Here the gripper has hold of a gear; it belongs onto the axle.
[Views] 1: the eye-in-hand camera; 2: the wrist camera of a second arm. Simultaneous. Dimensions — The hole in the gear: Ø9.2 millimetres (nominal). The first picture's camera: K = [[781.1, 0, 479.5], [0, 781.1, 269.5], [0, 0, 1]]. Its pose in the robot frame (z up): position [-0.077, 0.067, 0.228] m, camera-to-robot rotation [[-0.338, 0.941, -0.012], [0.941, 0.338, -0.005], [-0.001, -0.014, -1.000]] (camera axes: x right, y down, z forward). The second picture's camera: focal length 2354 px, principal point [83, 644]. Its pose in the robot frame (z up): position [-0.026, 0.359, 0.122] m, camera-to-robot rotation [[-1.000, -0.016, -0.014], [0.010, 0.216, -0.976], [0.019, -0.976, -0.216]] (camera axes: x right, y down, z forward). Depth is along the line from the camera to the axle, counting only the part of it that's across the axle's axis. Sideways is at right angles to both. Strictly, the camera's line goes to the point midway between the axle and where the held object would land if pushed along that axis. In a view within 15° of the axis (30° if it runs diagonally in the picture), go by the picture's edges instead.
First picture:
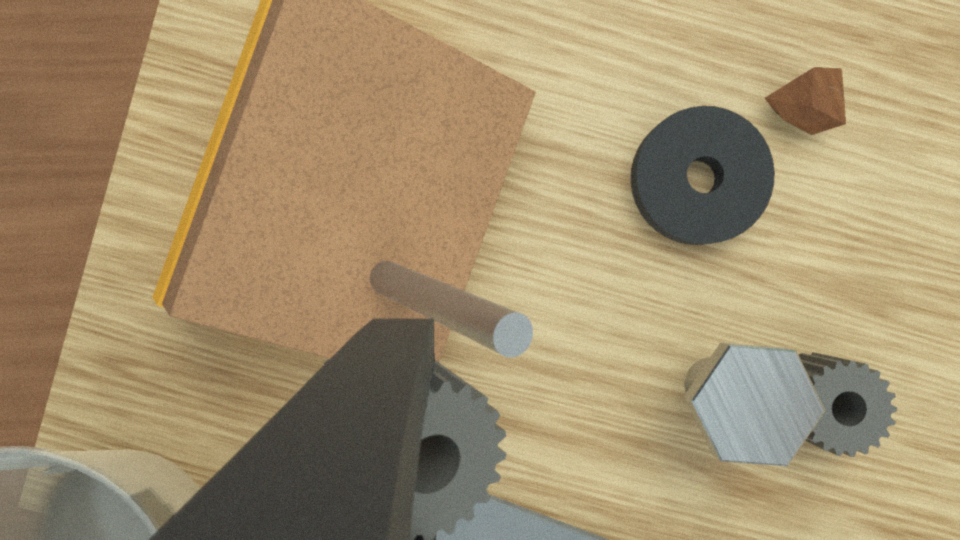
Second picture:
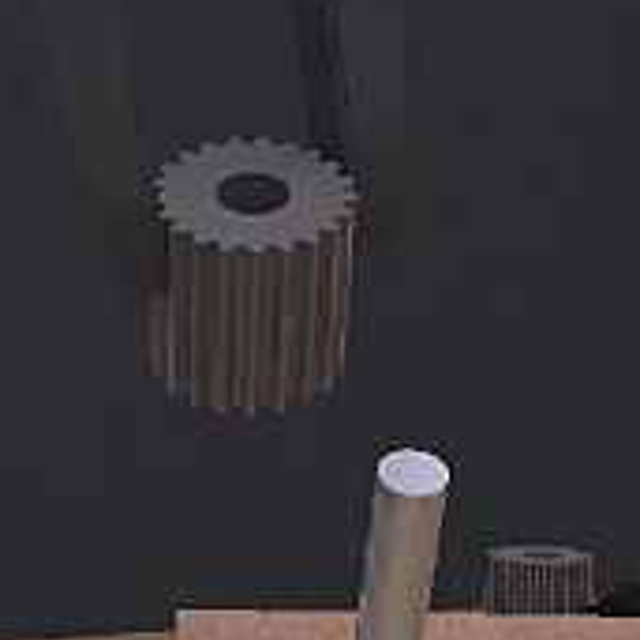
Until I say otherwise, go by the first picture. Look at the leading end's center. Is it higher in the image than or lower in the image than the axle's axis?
Lower
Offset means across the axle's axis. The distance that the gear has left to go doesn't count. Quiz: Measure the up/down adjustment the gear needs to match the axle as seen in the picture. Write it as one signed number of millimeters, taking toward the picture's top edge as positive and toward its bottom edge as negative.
+24 mm
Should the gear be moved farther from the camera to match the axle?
Yes
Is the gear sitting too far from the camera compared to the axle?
No
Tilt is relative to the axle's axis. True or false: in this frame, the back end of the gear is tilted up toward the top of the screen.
False
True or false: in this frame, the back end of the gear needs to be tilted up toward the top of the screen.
True
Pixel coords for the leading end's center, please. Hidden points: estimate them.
[373, 406]
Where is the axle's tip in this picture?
[513, 335]
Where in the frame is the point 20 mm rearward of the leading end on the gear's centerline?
[421, 453]
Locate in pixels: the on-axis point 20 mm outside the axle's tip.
[575, 363]
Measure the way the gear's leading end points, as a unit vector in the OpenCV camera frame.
[-0.47, -0.20, 0.86]
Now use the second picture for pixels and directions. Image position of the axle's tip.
[413, 472]
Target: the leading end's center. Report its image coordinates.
[247, 354]
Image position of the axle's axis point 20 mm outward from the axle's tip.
[433, 336]
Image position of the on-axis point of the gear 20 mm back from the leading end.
[251, 221]
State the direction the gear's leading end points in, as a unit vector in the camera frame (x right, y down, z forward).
[0.02, 0.72, 0.69]
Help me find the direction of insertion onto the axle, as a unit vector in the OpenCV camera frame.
[-0.02, 0.73, 0.68]
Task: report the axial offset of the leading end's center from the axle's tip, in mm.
1 mm
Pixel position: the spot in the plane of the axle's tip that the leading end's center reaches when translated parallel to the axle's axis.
[246, 358]
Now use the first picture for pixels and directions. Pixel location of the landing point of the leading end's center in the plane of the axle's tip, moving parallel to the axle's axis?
[372, 405]
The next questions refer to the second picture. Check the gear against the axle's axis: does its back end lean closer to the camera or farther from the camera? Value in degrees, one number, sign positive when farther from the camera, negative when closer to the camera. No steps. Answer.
-1
